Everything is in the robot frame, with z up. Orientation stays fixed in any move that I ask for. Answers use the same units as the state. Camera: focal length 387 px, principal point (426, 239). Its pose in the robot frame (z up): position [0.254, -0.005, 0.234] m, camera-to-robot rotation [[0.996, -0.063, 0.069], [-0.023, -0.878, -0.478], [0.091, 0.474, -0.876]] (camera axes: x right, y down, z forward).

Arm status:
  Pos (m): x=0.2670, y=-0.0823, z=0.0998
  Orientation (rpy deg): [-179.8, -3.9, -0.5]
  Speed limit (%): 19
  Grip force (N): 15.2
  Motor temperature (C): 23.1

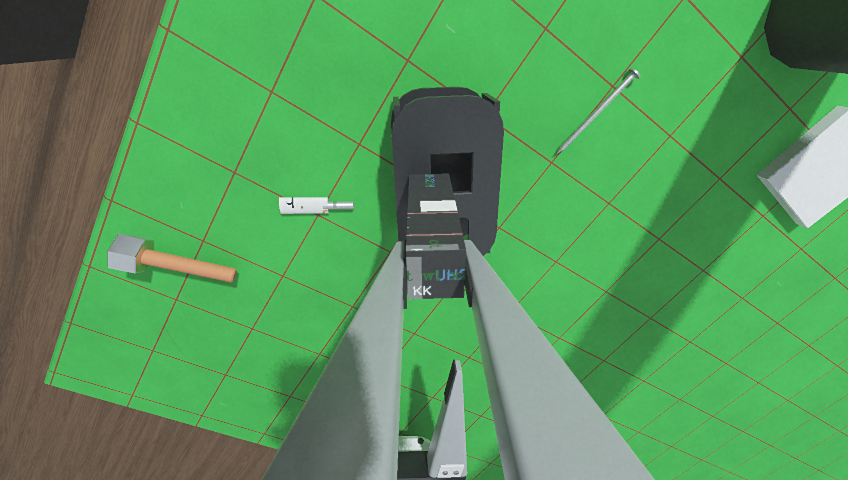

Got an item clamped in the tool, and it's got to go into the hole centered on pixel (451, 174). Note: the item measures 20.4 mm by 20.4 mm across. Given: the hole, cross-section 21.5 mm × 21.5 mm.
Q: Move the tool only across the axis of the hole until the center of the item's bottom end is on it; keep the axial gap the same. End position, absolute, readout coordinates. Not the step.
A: x=0.2790, y=-0.0736, z=0.0998
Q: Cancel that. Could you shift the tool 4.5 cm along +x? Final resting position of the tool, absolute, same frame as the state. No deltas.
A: x=0.3120, y=-0.0823, z=0.0998
